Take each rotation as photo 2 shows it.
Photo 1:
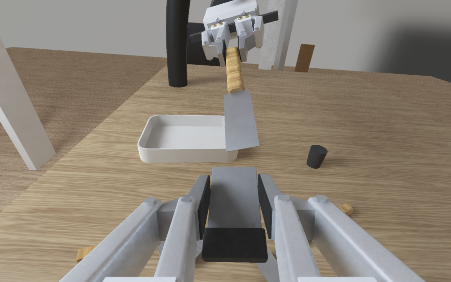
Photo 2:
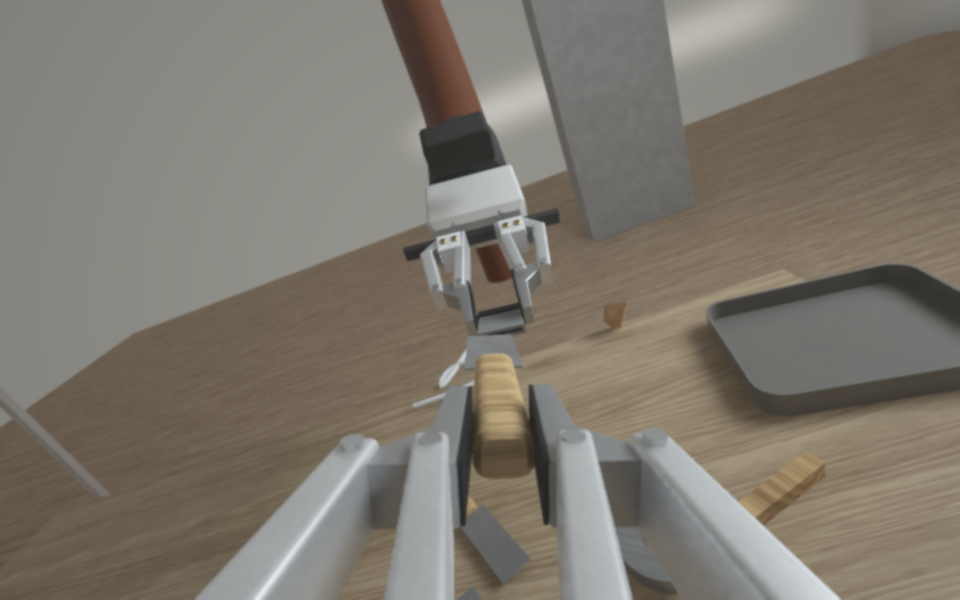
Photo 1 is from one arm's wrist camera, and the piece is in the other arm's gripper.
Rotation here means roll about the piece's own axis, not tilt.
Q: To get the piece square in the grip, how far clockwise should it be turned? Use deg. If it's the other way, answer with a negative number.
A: 0
